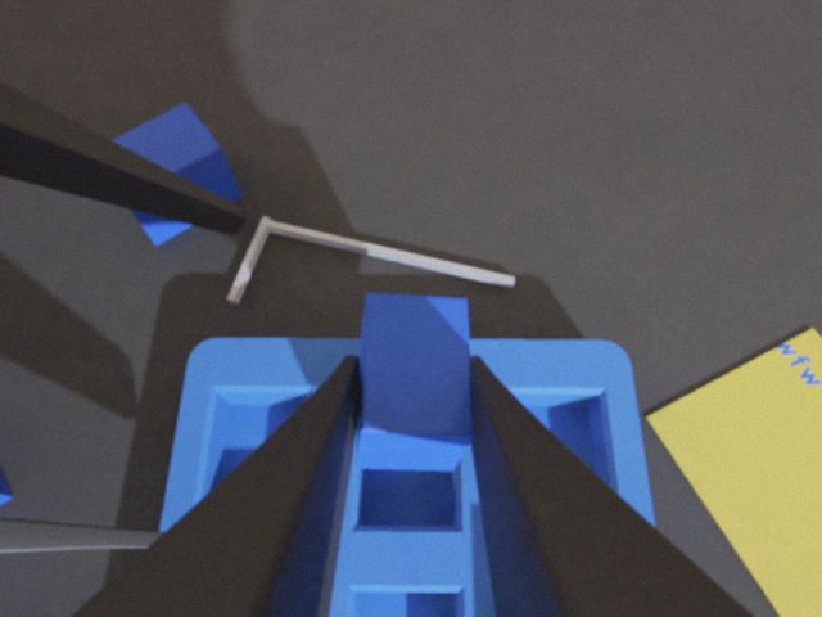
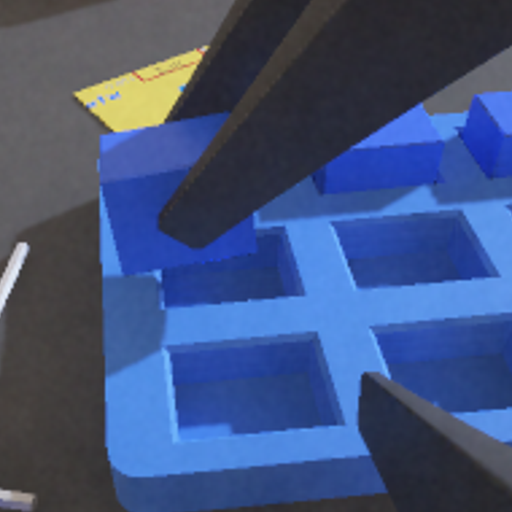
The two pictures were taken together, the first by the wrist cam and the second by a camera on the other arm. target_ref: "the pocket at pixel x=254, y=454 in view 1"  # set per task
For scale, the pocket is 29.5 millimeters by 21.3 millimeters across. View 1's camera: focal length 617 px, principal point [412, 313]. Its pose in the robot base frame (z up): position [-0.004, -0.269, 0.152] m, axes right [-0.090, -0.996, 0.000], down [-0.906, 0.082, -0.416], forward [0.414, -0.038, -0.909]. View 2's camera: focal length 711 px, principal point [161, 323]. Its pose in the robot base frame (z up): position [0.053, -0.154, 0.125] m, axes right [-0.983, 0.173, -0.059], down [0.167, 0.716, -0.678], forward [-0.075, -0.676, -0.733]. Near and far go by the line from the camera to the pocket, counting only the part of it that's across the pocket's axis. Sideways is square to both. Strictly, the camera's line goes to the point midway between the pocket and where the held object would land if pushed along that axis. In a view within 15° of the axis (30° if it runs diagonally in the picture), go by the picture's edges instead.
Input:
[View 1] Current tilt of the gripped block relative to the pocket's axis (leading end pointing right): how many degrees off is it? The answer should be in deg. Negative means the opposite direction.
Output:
-9
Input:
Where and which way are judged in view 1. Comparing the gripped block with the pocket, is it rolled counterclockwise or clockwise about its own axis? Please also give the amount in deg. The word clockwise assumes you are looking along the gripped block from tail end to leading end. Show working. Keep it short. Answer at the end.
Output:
Across its leading end, its midline runs from [360, 403] to [447, 407]
Matched to the pocket, that would run from [360, 403] to [447, 407]
So it's rolled about 0°
Answer: 0°
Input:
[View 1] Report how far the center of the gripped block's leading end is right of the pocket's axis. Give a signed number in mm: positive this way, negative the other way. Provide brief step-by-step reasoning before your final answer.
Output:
Leading end at [404, 405], pocket at [254, 454]
Gap along the axis ≈ 9.4 mm
Pushed straight in, it lands at [404, 417]
Its miss has a component of 151.5 px right
Scale that way ≈ 4.54 px/mm
Offset = 151.5 / 4.54 = 33.4 mm
Answer: 33.4
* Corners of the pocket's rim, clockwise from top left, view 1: [215, 390], [307, 391], [296, 525], [196, 524]
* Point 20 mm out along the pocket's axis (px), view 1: [229, 433]
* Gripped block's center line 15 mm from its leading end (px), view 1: [412, 376]
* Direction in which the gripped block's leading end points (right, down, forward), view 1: [-0.12, 0.50, 0.86]
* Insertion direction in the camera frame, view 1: [0.00, 0.42, 0.91]
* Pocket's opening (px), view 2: [249, 383]
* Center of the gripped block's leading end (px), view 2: [185, 239]
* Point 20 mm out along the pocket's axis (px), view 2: [253, 313]
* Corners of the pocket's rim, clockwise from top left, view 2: [169, 349], [312, 336], [338, 421], [178, 437]
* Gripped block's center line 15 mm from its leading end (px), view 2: [175, 178]
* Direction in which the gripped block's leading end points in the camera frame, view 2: [0.16, 0.75, 0.65]
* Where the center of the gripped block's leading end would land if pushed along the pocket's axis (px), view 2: [187, 271]
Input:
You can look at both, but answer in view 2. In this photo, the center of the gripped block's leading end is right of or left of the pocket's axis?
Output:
Left
